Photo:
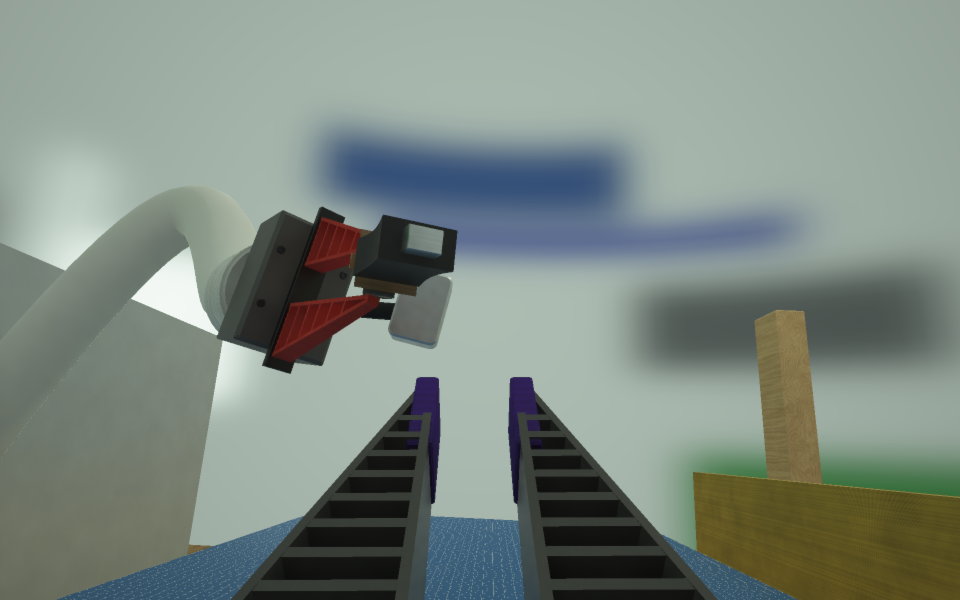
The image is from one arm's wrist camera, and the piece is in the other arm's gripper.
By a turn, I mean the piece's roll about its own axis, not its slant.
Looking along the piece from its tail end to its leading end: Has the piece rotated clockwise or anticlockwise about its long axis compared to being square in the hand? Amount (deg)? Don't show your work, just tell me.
Clockwise, 11°
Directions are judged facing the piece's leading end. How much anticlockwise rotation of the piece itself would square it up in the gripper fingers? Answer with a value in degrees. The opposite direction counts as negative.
-11
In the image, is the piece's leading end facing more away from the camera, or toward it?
Toward
